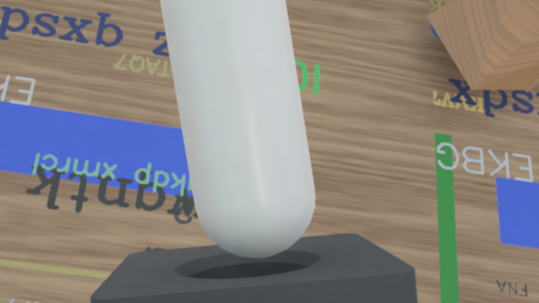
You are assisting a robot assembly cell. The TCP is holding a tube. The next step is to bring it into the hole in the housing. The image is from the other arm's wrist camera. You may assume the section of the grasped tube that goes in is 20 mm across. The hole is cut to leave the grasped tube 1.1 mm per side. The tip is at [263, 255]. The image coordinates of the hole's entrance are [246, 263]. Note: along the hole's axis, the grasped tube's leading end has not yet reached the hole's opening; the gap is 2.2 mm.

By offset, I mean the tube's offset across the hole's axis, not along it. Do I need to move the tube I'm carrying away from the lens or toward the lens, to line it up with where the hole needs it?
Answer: I need to move it away from the lens.
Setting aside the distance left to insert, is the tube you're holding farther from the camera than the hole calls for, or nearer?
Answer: Nearer
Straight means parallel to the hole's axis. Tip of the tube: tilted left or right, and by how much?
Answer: Right by 4°
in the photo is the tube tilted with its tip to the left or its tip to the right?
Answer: right
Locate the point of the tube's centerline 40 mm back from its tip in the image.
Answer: [224, 17]
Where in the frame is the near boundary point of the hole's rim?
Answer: [246, 275]
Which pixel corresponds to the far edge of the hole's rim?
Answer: [246, 253]
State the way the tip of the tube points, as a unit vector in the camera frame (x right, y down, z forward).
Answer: [0.17, 0.98, 0.07]
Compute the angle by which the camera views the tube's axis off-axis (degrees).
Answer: 79 deg
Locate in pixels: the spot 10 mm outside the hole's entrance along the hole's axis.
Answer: [241, 207]
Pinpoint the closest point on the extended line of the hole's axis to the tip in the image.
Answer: [245, 250]
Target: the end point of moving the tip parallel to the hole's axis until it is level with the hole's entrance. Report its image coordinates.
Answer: [264, 268]
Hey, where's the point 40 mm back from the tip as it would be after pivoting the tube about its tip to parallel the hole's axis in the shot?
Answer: [241, 15]
